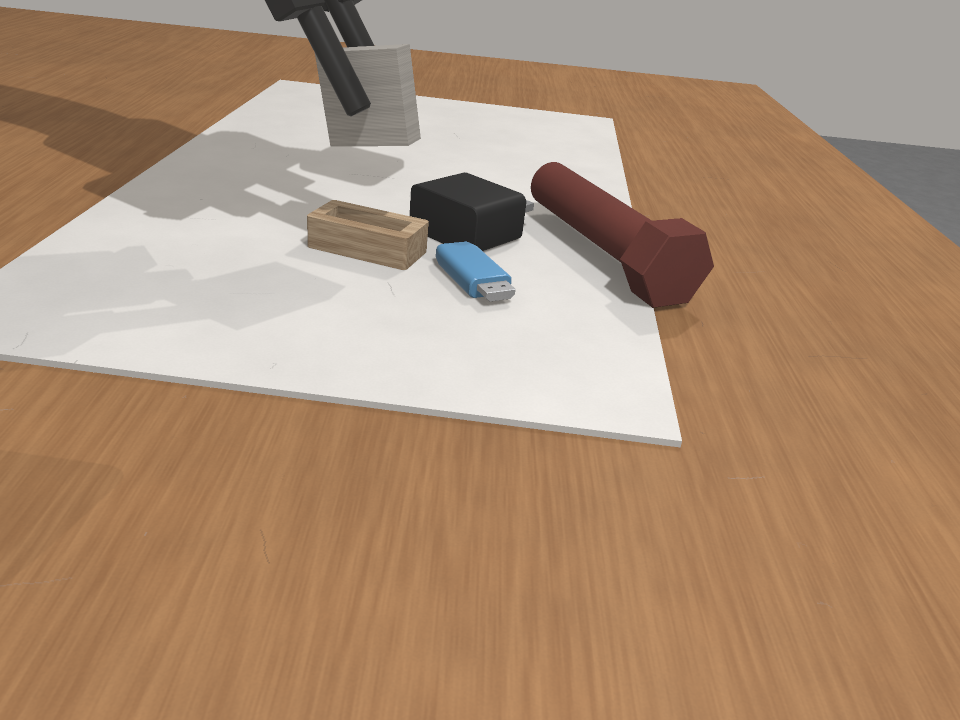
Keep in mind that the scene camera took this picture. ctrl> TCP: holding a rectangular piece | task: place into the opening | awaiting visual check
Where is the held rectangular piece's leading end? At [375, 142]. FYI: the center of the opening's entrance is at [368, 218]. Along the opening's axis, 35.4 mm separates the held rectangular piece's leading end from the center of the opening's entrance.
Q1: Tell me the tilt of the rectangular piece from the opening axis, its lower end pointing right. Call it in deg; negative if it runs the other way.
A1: +10

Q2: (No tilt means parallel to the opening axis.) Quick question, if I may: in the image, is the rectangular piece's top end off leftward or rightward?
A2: It is off 10° leftward.

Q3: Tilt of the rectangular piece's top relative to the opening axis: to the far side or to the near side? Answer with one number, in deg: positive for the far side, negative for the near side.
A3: +5

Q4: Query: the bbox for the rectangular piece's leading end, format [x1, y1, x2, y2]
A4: [330, 138, 420, 146]

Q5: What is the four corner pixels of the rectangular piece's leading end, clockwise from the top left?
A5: [330, 146], [344, 139], [420, 138], [408, 145]

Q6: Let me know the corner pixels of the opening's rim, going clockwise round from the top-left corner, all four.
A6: [324, 214], [338, 205], [412, 222], [400, 231]

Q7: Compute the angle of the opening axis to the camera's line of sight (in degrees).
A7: 69

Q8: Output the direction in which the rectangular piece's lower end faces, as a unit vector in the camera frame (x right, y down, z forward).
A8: [0.09, 0.89, 0.45]

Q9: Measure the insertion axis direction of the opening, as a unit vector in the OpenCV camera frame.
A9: [-0.09, 0.86, 0.50]

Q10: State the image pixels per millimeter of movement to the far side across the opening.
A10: 0.8

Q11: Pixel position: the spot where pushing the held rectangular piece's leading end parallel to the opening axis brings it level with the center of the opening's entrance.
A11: [373, 218]
